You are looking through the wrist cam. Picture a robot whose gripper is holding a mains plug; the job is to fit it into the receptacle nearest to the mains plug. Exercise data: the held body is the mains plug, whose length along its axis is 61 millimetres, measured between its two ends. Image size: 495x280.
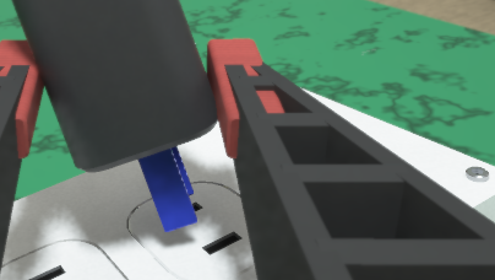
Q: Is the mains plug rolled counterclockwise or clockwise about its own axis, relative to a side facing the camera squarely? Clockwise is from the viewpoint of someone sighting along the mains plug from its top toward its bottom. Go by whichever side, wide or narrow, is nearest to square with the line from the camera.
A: Clockwise
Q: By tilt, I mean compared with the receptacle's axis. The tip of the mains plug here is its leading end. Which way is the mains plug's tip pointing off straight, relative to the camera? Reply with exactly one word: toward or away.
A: toward
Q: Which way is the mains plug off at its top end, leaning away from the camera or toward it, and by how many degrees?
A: Away from the camera, 10°
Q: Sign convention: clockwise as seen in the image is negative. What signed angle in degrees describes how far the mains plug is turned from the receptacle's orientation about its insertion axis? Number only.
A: -29
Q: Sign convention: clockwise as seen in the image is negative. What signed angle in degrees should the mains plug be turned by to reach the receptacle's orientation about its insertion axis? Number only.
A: 29
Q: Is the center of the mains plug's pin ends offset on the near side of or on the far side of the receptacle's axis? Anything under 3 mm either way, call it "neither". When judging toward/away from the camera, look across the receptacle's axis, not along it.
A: neither
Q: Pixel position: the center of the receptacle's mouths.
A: [202, 226]
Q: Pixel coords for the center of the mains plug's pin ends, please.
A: [180, 211]
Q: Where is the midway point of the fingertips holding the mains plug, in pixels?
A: [126, 57]
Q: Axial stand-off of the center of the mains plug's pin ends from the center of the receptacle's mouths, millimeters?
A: 4.1 mm
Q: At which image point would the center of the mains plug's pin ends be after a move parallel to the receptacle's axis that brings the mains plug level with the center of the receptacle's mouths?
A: [183, 229]
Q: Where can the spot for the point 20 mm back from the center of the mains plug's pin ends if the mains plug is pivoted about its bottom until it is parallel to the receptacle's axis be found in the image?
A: [166, 117]
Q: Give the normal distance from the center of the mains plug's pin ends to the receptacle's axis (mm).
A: 3.8
